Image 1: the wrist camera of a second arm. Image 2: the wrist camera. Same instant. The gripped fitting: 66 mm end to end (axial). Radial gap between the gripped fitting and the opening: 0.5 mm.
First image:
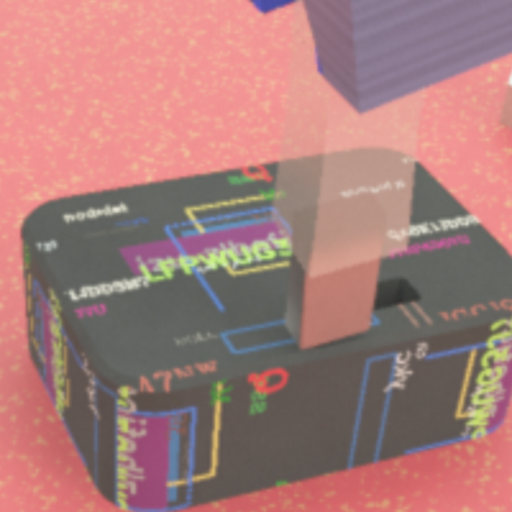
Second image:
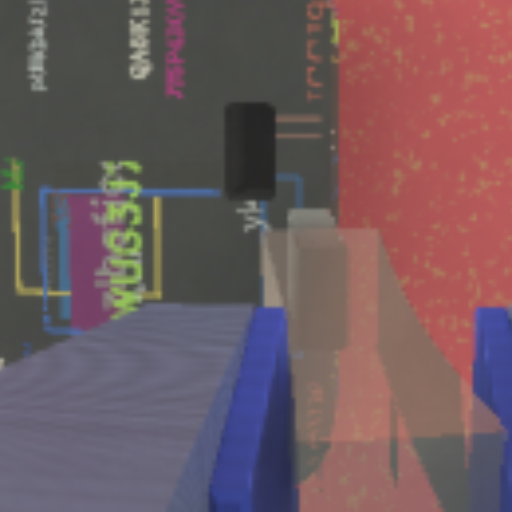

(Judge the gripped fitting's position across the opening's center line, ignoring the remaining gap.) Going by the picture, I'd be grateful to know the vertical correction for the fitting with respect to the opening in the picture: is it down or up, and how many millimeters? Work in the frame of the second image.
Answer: Up, 12 mm
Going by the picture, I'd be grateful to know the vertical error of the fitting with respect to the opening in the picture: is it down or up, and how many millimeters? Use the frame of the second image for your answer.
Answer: Down, 12 mm
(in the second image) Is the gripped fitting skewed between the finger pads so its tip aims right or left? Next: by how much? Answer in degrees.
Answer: left, 8°
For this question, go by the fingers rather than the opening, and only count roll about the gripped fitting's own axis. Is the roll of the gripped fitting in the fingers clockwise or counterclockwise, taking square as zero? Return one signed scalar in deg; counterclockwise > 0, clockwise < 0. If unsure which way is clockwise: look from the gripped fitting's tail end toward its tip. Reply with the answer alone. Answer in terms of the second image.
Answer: 0
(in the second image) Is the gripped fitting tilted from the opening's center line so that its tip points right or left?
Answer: left
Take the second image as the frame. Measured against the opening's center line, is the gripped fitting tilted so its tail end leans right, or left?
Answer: right
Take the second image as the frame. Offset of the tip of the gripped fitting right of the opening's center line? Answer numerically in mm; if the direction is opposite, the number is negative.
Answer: 7
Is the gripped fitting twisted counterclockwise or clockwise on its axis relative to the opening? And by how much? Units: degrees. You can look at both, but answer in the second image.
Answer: 0°
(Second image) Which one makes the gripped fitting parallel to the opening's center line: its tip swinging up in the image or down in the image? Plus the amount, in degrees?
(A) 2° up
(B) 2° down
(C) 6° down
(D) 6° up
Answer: C
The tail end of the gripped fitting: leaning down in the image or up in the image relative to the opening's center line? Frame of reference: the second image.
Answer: down
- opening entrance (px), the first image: [377, 295]
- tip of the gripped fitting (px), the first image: [327, 327]
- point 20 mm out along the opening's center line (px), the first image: [400, 163]
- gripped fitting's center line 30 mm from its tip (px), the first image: [349, 138]
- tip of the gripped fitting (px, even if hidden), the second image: [308, 252]
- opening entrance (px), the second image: [249, 152]
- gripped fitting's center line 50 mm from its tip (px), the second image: [364, 426]
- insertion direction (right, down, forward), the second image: [0.00, -0.01, 1.00]
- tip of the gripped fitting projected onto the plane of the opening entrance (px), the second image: [309, 249]
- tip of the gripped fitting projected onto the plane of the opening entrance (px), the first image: [325, 339]
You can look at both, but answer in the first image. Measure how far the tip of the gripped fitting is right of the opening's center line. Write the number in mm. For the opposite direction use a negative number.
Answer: -6
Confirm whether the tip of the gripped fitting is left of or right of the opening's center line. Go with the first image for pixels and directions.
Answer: left
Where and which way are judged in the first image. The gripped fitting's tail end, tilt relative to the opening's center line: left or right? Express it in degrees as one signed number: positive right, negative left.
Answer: -1
